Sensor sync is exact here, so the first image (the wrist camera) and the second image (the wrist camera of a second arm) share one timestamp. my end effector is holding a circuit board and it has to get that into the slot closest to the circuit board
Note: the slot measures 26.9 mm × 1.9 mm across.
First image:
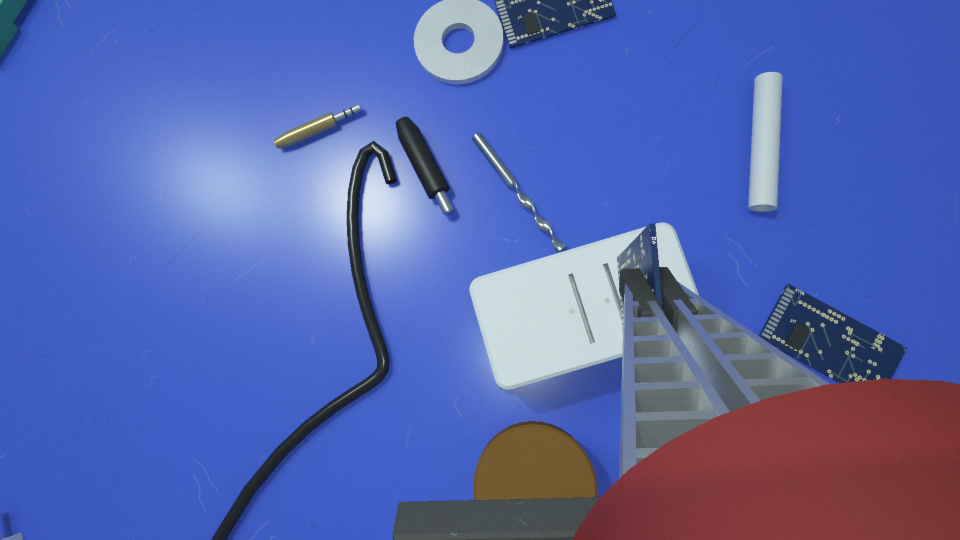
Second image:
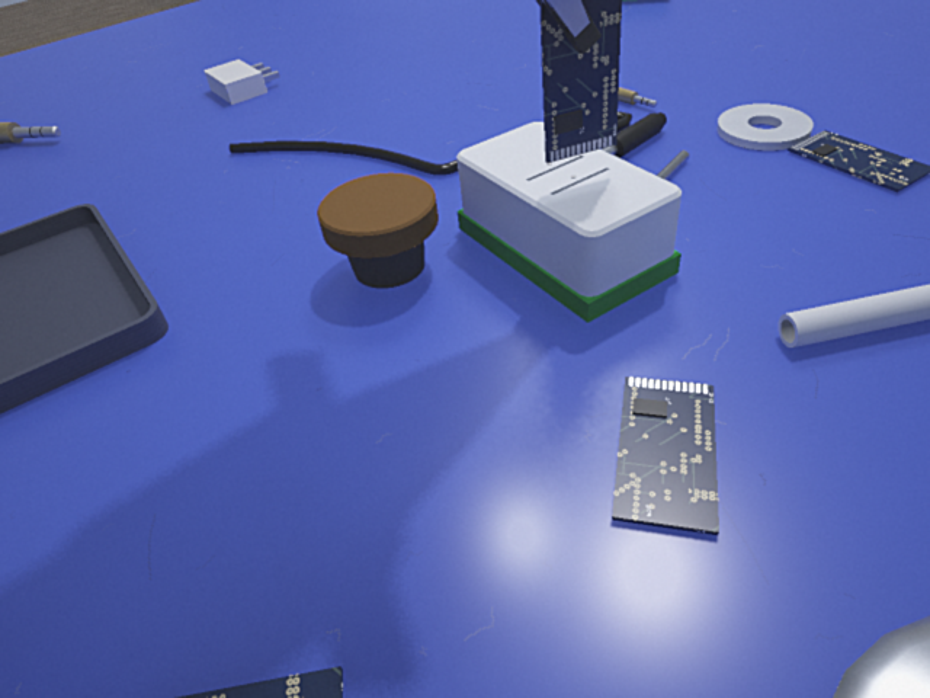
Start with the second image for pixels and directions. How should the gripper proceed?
Roll the circuit board 14° counterclockwise, as seen from its rear end. Then push it straight in.
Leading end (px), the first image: [621, 294]
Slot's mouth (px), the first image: [616, 297]
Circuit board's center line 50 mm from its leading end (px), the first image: [654, 275]
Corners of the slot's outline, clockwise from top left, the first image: [602, 264], [607, 262], [630, 331], [625, 333]
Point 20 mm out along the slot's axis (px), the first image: [627, 291]
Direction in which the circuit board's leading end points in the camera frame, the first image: [0.10, 0.14, 0.98]
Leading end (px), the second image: [580, 153]
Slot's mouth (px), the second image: [580, 181]
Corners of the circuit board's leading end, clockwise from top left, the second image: [544, 162], [614, 143], [616, 145], [546, 164]
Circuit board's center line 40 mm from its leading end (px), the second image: [581, 31]
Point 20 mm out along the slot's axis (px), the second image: [581, 127]
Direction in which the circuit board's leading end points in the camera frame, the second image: [0.11, 0.75, 0.66]
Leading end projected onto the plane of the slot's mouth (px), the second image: [580, 181]
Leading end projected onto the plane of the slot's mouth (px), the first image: [616, 297]
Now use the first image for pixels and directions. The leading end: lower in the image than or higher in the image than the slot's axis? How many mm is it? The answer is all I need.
0.0 mm
